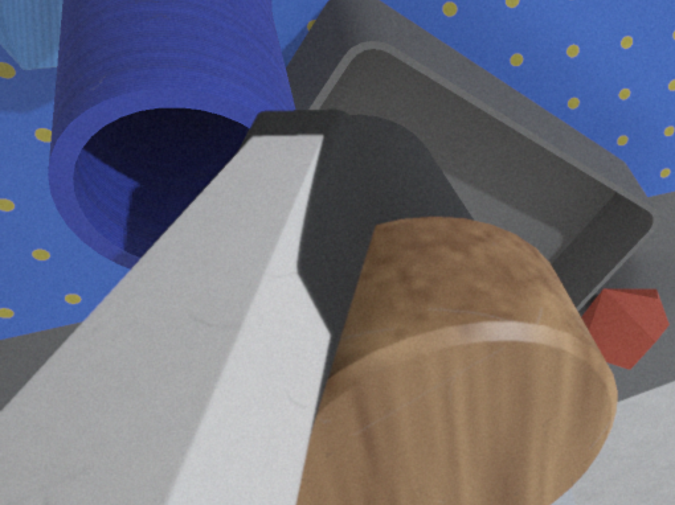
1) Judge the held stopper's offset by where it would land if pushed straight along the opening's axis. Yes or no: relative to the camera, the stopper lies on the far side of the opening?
No
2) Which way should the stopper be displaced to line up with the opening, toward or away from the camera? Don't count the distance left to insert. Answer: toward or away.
away
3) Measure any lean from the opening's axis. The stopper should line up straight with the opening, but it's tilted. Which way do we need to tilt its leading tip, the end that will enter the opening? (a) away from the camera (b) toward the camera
b
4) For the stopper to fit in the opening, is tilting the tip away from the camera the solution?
No
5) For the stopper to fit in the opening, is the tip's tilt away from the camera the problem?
Yes
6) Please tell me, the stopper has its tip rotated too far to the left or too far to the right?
Too far to the left.
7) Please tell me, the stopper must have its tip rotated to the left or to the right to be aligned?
To the right.
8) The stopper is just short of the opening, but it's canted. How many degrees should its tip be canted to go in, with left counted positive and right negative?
-2°
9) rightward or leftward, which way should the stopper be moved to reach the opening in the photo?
leftward
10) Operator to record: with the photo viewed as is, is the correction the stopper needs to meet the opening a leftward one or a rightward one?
Leftward
